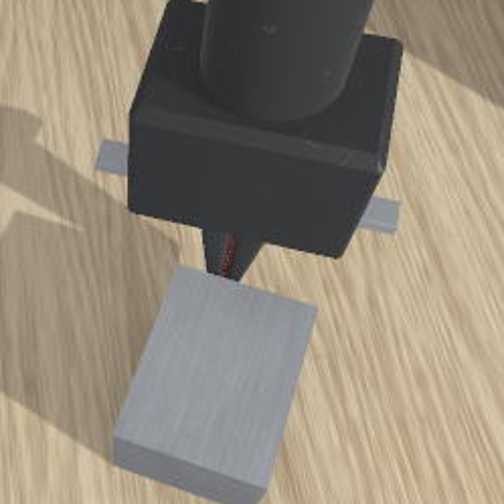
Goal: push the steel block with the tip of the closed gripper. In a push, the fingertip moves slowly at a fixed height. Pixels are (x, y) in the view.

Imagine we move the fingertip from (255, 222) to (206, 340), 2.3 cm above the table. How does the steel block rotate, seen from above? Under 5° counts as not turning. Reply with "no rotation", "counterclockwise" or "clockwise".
counterclockwise
